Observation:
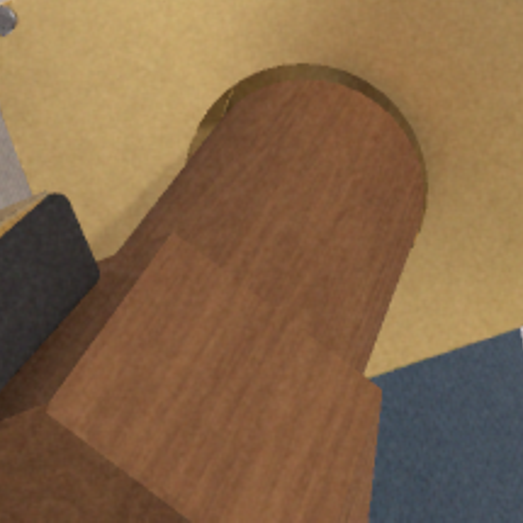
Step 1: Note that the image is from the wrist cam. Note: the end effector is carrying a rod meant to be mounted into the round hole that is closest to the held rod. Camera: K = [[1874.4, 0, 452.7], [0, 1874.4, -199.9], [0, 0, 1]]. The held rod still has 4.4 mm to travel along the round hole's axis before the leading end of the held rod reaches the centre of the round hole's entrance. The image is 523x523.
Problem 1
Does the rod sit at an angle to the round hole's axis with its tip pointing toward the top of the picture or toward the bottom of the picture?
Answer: up

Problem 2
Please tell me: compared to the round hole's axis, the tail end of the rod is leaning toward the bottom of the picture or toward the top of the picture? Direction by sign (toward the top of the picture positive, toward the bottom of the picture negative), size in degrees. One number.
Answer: -4

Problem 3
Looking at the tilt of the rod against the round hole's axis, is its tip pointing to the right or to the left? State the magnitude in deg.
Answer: right, 1°

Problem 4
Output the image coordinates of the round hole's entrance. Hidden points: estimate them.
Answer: [305, 185]

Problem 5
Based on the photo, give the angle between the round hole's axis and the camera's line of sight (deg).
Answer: 18°

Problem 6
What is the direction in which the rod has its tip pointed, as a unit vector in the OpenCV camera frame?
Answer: [0.12, -0.14, 0.98]

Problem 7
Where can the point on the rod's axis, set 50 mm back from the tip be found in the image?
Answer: [222, 347]

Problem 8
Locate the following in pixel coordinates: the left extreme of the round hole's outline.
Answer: [184, 181]

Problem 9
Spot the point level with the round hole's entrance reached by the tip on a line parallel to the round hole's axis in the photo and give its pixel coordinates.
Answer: [316, 181]

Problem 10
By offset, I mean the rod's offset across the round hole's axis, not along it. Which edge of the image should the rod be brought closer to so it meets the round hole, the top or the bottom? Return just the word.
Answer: bottom

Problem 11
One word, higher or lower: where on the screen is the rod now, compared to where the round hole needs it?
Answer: higher

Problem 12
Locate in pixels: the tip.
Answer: [310, 189]

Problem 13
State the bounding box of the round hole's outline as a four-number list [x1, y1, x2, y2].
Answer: [184, 63, 427, 305]
